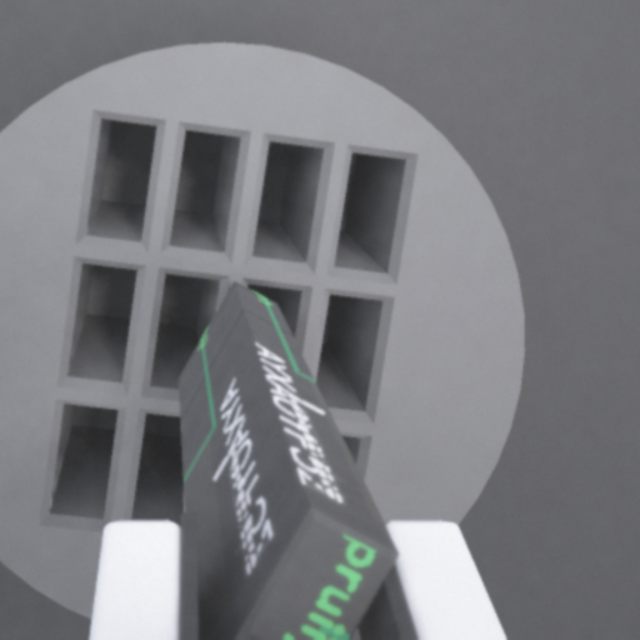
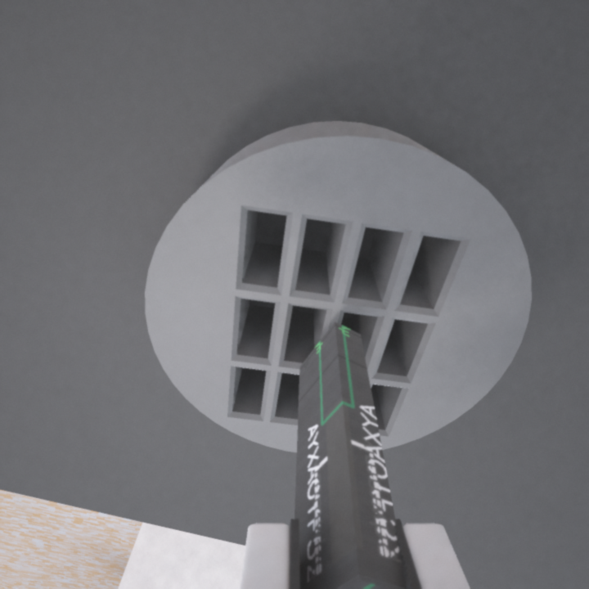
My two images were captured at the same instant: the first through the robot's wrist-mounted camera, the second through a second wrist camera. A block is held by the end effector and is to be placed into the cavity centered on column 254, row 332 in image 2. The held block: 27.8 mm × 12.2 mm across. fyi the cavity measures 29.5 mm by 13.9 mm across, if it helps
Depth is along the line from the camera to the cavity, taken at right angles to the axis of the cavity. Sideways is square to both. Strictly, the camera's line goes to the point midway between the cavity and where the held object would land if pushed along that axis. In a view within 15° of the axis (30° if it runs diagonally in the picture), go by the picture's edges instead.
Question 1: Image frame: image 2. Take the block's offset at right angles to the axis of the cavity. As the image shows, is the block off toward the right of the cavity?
Yes

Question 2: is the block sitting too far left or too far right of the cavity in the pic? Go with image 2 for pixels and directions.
too far right

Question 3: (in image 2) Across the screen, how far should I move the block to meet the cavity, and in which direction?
31 mm to the left

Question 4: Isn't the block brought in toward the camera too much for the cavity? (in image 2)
No

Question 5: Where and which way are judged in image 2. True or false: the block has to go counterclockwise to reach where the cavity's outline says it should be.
True.

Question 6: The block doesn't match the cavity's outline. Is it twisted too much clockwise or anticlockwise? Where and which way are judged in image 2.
clockwise

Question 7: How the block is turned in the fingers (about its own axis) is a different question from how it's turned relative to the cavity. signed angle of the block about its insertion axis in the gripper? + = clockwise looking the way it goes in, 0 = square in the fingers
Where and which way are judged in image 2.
+29°

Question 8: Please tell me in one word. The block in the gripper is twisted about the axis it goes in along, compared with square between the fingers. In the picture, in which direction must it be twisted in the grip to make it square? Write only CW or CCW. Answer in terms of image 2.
CCW
